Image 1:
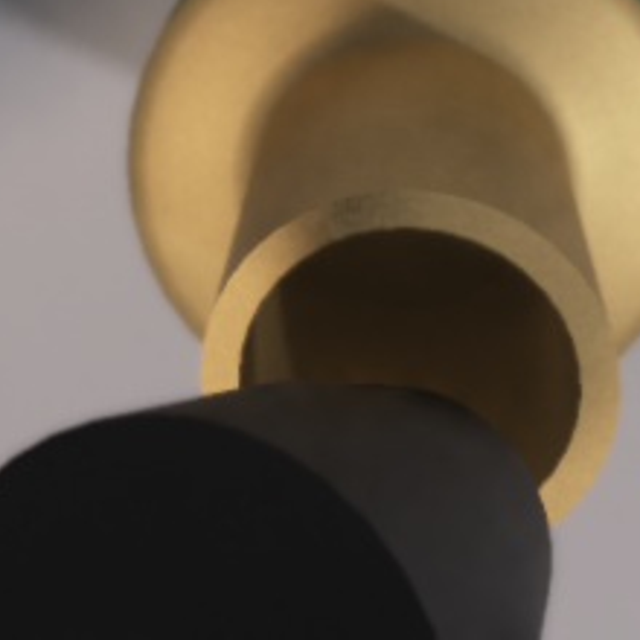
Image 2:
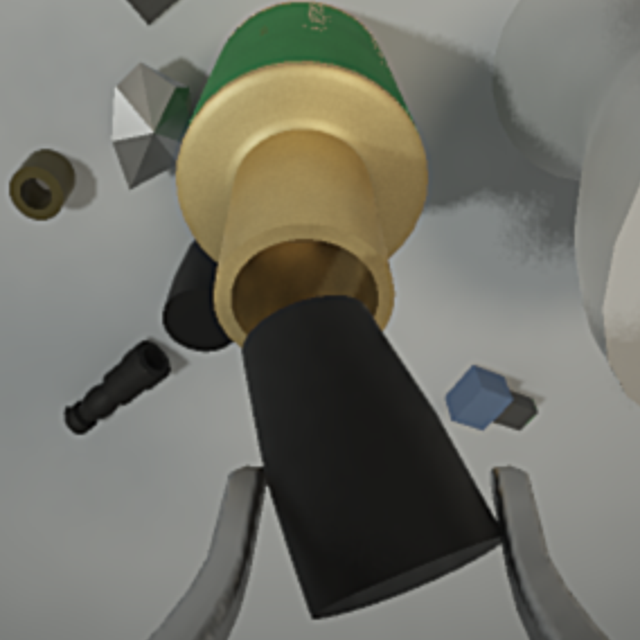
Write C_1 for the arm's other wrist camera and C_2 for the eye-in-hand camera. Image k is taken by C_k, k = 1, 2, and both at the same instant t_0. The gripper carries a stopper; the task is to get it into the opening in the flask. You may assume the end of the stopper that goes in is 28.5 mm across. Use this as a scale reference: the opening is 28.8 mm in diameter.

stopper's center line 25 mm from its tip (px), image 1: (290, 629)

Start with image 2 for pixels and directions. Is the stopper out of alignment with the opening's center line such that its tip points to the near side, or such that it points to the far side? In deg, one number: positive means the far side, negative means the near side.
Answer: -20

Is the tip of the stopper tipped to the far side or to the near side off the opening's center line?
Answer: near side
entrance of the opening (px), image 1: (407, 386)

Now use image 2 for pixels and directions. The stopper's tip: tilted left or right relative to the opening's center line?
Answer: left

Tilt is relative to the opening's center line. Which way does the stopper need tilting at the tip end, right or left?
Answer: Right
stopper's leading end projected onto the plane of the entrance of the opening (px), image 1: (400, 433)
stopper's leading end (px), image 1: (399, 542)
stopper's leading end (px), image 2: (306, 336)
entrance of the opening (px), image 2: (304, 302)
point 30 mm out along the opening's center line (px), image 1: (406, 614)
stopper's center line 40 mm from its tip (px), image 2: (398, 555)

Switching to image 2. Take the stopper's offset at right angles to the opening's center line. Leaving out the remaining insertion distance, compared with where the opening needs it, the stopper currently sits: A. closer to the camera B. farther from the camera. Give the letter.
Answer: A

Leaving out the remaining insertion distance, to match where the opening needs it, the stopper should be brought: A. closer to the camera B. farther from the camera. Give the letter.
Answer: B
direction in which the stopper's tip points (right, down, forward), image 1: [0.36, 0.15, 0.92]
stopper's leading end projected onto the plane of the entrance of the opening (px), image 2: (304, 283)
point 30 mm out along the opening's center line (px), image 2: (308, 416)

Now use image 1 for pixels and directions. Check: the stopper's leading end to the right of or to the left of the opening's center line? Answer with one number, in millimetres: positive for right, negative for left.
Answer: -0.6
